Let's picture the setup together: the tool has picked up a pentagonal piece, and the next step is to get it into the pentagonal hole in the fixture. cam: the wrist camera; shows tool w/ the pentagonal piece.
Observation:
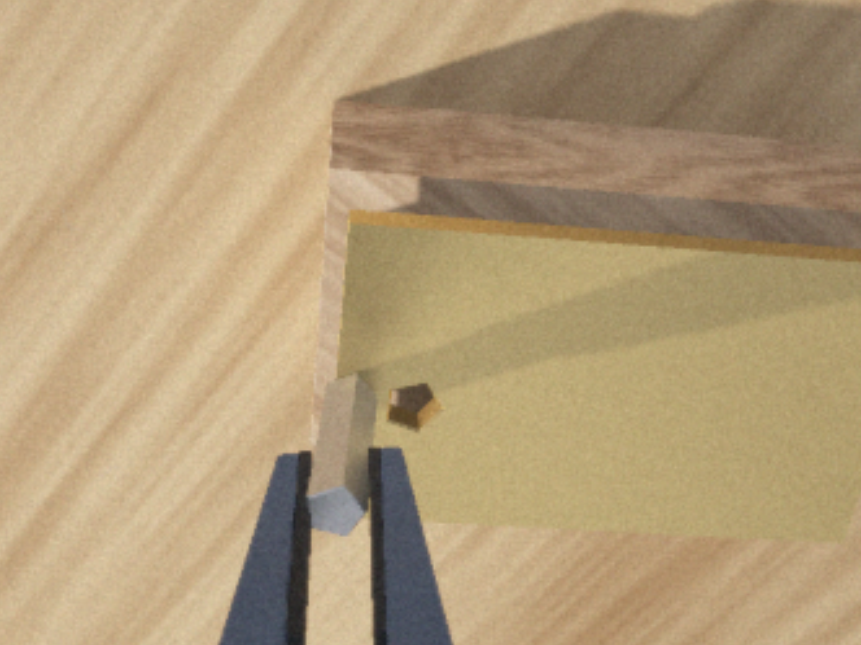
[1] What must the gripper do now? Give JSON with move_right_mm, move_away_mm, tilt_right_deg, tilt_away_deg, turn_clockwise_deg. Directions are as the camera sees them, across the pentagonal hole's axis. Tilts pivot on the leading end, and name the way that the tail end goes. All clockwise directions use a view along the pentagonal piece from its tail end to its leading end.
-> {"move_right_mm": 9.5, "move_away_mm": 2.8, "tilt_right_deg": 3, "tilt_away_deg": 3, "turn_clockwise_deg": 8}
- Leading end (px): (350, 396)
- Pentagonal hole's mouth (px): (413, 407)
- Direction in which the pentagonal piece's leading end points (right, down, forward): [0.00, -0.44, 0.90]

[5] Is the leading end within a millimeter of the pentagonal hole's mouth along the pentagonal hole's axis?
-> Yes
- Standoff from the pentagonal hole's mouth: 0.4 mm
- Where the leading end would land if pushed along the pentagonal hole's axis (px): (350, 394)
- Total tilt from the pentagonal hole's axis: 4.3°
